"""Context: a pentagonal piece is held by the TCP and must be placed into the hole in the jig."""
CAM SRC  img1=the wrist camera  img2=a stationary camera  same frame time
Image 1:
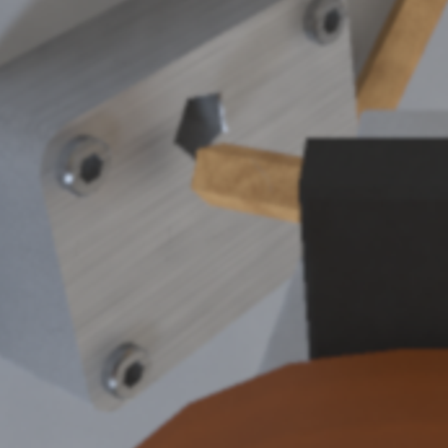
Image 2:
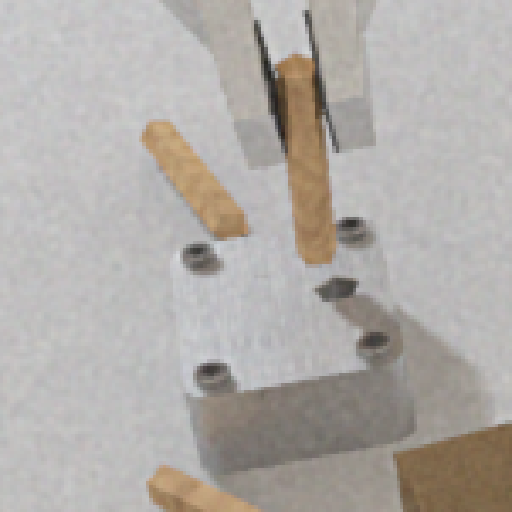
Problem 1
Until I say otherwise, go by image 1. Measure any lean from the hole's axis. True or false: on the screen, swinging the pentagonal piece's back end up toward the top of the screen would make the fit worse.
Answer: True
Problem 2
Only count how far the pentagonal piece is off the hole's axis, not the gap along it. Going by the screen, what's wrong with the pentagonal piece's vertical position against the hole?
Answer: It's low
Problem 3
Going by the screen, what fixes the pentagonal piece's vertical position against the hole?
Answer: Bring it higher
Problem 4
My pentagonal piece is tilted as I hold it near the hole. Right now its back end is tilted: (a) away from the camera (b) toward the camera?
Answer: a
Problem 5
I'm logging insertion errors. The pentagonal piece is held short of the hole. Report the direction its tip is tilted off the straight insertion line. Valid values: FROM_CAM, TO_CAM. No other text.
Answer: TO_CAM
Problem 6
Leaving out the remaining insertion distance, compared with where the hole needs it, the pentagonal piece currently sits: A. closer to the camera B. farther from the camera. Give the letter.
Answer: A
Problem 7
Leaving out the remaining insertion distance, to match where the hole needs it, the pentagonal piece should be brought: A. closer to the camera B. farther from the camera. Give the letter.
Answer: B
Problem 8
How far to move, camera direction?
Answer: 1.9 mm away from the camera.
